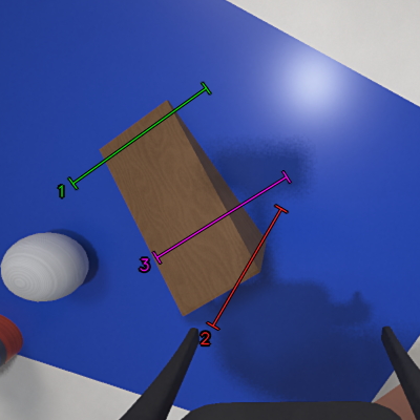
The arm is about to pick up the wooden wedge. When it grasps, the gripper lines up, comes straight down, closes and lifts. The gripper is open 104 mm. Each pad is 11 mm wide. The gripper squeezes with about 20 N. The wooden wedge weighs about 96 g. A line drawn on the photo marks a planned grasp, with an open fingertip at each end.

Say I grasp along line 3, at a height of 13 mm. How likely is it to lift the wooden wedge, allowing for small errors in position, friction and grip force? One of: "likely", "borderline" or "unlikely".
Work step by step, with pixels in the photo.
Open fingertips: (156, 257) and (286, 177)
Way in: clear.
The fingers overlap it by 25 mm from their tips.
Width at the pads: 54 mm
Once gripped, the pads press on it head-on.
Weight: about 96 g
Center of mass: (196, 223), 6 mm horizontally from the middle of where it's gripped
The pads can hold that.
Answer: likely
